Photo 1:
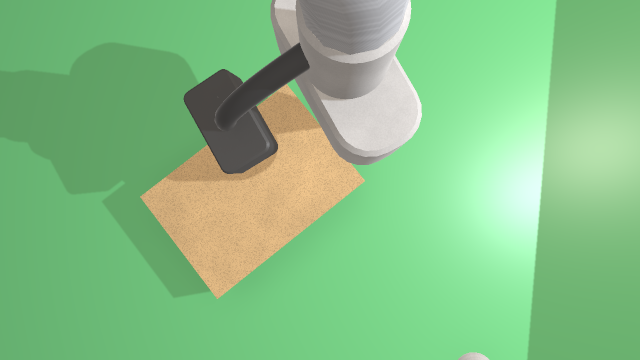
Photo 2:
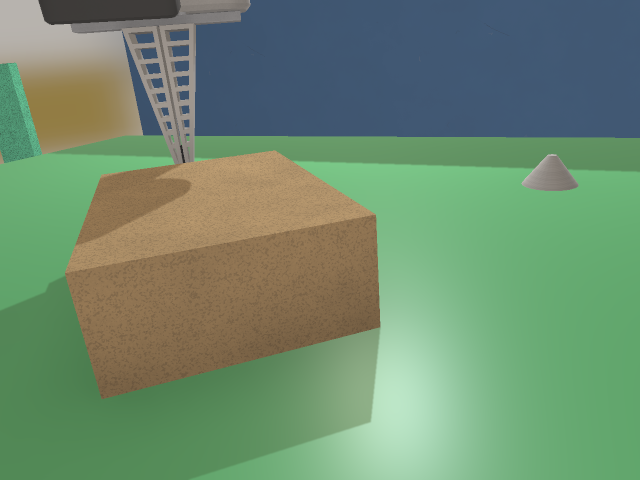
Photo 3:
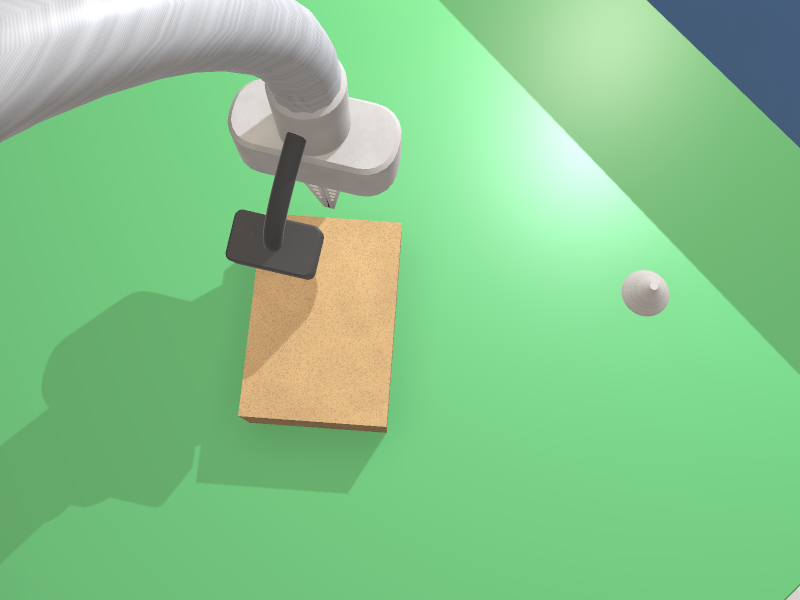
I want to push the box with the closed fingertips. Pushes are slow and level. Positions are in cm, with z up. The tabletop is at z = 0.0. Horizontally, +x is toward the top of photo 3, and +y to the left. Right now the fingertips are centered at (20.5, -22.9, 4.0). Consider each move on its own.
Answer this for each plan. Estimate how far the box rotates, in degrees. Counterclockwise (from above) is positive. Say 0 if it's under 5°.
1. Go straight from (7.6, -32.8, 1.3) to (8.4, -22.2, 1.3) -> -22
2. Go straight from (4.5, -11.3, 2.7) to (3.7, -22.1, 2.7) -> 29
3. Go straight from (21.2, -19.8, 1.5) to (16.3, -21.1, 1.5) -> 0
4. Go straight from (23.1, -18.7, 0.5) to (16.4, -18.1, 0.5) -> 9
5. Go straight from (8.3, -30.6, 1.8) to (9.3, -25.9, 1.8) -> 0
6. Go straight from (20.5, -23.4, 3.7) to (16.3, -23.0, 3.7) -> 0
